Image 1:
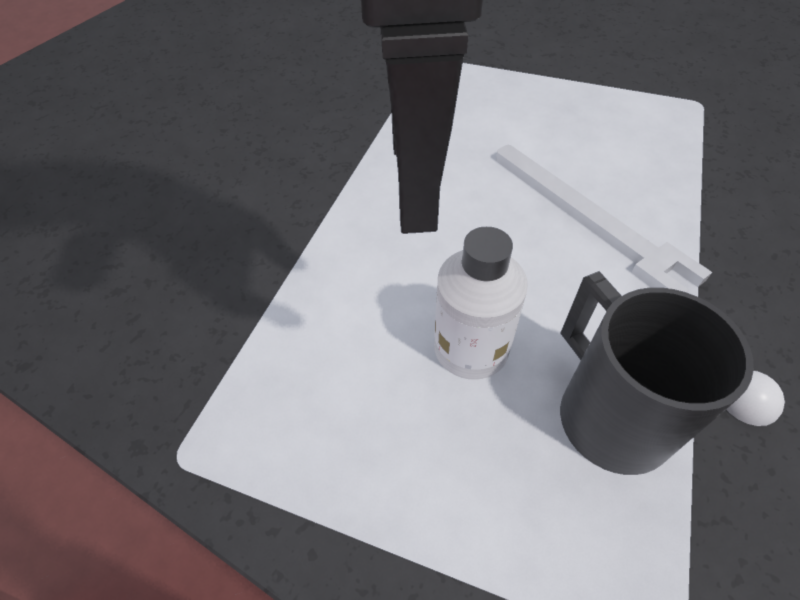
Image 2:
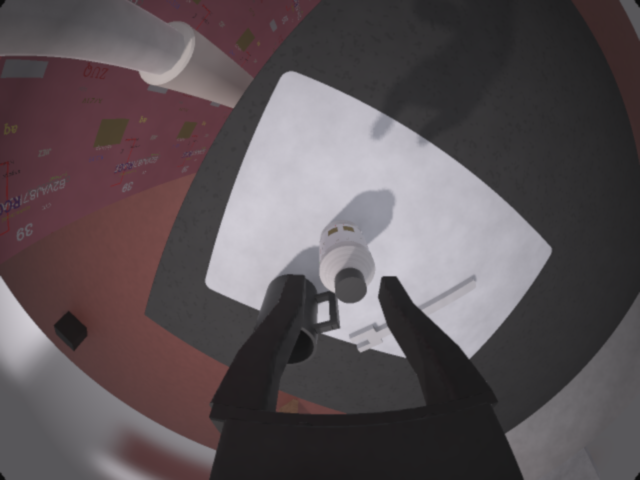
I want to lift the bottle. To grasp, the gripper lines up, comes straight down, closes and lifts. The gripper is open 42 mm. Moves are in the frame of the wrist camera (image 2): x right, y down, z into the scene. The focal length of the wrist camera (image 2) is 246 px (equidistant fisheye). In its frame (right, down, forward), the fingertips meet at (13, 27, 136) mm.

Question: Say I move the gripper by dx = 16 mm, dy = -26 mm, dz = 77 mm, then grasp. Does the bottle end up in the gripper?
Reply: No
